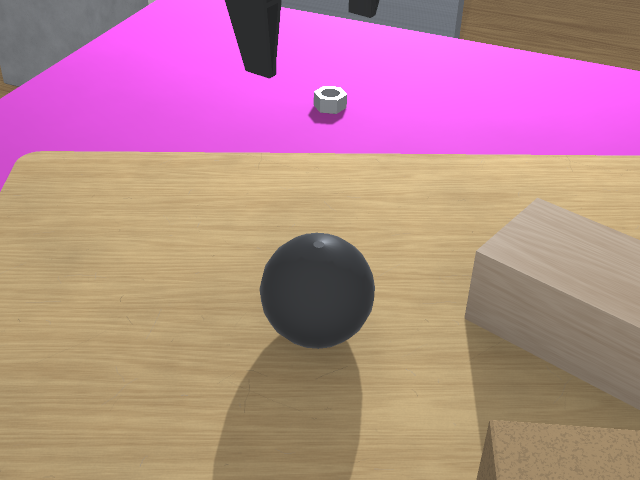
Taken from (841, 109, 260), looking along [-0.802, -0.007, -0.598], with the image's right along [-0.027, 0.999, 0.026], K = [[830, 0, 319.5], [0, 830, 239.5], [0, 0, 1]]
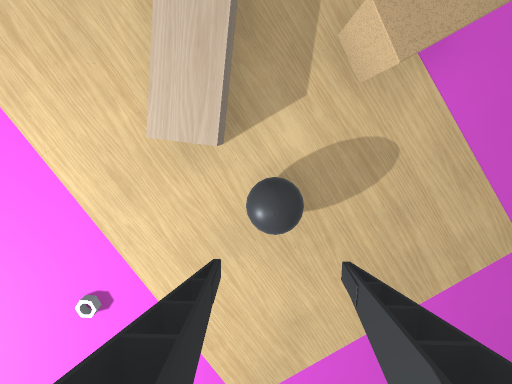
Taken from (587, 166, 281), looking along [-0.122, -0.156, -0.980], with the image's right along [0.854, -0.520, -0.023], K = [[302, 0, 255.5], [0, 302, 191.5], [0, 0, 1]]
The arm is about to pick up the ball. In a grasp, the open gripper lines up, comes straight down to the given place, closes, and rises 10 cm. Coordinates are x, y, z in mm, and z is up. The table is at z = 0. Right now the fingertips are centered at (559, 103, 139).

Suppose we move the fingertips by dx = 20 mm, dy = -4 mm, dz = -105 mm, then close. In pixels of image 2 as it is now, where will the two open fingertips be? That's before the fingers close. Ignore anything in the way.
(261, 205) and (333, 206)

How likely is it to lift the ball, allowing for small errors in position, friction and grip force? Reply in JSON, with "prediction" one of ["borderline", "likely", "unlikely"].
{"prediction": "unlikely"}
